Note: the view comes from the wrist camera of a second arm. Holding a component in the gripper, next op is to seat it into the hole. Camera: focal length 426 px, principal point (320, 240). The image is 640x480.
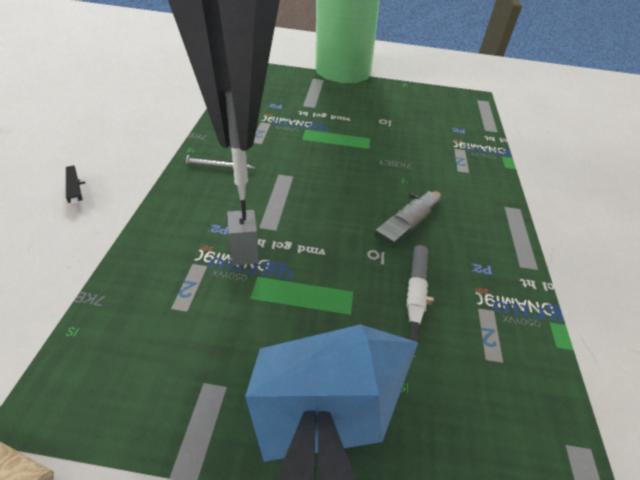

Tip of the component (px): (244, 218)
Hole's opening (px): (241, 221)
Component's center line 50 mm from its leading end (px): (236, 128)
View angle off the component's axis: 61 degrees
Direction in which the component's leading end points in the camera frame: [-0.02, 0.85, 0.53]
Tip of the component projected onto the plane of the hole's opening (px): (244, 222)
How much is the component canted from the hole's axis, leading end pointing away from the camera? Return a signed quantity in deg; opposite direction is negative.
-14
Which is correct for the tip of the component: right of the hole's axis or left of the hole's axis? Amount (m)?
Right, 0.0016 m
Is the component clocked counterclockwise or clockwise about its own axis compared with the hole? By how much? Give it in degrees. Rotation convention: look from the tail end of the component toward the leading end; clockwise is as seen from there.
Hard to tell from this view: probably between 32 degrees clockwise and 10 degrees counterclockwise. A closer look or another angle would help.
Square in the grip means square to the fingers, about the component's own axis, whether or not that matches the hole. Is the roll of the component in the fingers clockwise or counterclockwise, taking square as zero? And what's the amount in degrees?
Unclear from this view: probably between 2 degrees clockwise and 40 degrees counterclockwise. I'd look again from closer, or from another side.
